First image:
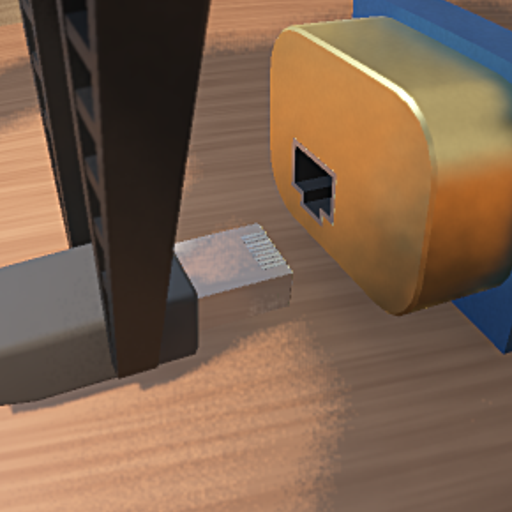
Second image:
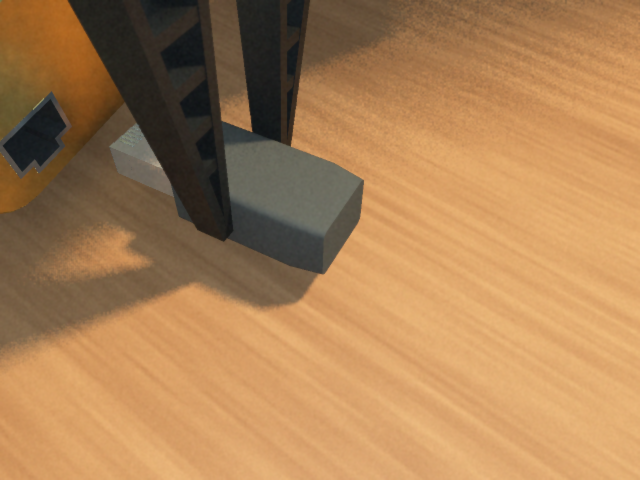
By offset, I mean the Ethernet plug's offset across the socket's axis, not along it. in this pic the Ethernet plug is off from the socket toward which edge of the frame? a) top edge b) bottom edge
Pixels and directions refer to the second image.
a

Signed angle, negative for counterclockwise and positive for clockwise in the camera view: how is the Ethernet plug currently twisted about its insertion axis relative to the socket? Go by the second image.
8°

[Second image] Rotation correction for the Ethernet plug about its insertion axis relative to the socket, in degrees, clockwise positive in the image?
-8

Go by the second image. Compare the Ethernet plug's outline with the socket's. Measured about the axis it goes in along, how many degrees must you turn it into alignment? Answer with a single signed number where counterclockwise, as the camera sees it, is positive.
+8 degrees

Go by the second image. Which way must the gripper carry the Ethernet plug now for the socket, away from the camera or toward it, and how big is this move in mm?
Toward the camera, 10 mm.

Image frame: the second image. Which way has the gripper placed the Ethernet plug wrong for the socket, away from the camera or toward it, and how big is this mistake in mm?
Away from the camera, 10 mm.
